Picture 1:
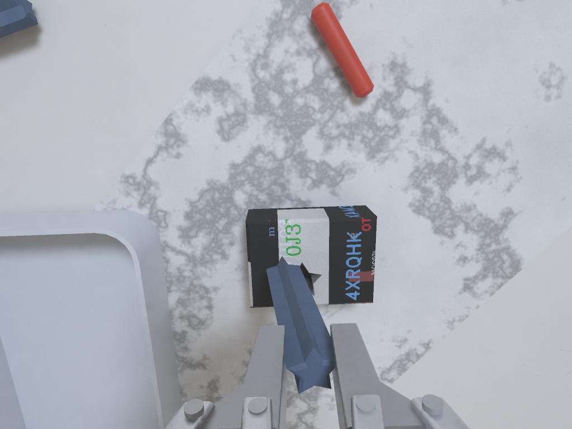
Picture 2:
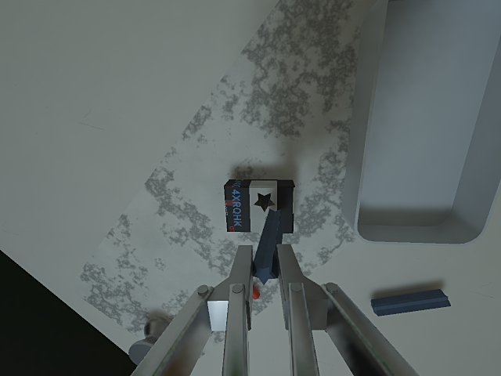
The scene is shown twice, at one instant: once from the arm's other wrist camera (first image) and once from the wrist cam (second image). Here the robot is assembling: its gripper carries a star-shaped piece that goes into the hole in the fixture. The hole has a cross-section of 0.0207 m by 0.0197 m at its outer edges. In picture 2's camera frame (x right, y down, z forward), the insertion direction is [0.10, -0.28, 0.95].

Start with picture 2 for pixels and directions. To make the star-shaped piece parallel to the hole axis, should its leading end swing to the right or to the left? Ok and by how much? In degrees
6° left
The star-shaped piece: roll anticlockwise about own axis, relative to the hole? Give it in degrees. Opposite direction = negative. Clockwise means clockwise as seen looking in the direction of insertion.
2
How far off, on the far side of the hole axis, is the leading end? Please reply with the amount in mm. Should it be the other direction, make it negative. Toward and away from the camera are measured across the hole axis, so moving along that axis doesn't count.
9.9
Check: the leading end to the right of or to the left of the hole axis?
right
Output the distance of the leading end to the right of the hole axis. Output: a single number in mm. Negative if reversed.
10.8
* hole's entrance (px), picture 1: [302, 281]
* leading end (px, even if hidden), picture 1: [282, 271]
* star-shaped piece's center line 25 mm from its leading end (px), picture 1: [290, 294]
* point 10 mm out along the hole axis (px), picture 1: [303, 290]
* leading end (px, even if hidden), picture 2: [275, 215]
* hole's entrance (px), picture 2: [264, 201]
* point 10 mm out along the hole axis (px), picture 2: [263, 205]
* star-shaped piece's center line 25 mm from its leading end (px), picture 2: [272, 229]
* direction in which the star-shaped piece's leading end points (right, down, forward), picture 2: [0.20, -0.29, 0.94]
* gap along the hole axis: 8.4 mm
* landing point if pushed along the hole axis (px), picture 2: [275, 211]
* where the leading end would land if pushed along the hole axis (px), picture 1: [282, 264]
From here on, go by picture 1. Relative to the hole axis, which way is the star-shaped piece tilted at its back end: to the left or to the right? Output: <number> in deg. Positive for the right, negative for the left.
6
